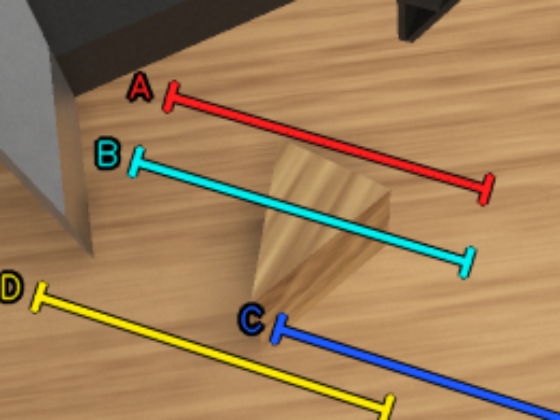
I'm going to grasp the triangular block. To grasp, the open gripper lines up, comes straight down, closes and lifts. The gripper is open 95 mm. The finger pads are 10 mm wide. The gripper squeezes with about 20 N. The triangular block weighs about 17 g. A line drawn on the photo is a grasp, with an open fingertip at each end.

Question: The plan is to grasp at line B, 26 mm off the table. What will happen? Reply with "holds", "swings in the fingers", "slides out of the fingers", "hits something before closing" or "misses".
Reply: holds
